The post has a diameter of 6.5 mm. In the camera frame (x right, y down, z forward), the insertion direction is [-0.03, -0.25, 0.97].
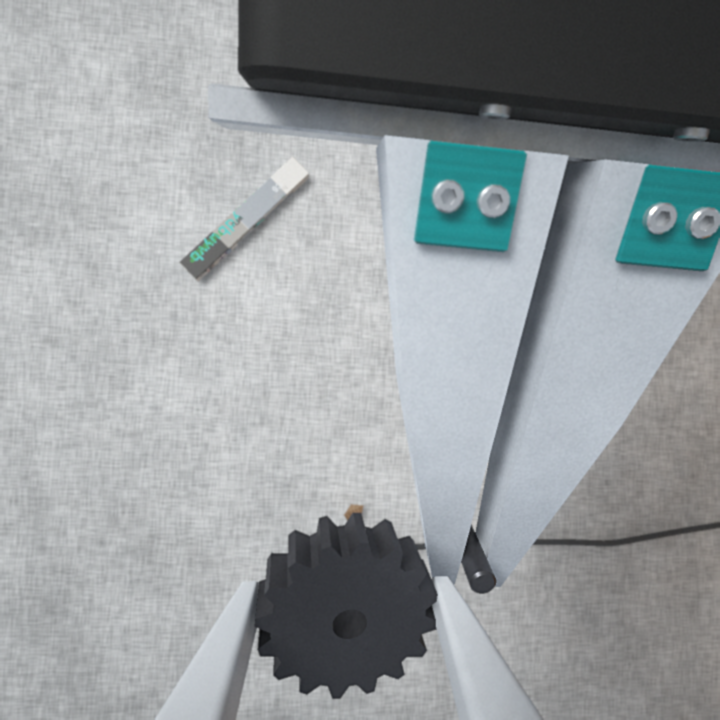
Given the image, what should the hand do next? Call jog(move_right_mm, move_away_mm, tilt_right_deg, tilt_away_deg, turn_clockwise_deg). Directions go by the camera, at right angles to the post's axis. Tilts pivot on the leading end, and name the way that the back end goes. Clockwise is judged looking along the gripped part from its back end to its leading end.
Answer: jog(32.2, 8.9, -6, -1, 0)
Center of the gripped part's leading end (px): [344, 587]
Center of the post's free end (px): [483, 584]
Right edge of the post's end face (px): [494, 582]
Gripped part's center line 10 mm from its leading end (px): [349, 622]
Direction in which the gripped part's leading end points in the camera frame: [-0.14, -0.24, 0.96]
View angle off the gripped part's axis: 41.5 deg
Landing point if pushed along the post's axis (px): [344, 580]
